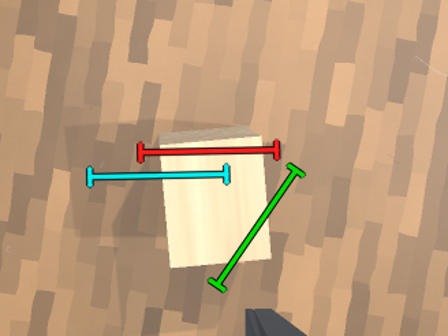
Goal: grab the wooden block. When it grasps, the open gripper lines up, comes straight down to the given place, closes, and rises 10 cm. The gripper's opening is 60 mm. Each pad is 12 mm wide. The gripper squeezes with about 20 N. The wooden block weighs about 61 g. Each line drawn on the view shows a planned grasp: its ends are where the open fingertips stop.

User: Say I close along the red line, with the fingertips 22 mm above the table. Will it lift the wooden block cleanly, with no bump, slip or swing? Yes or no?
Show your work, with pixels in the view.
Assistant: Open fingertips: (140, 152) and (276, 149)
Way in: clear.
The fingers overlap it by 29 mm from their tips.
Width at the pads: 40 mm
Once gripped, the pads press on it head-on.
Weight: about 61 g
Center of mass: (210, 191), 17 mm horizontally from the middle of where it's gripped
The pads can hold that.
Answer: Yes
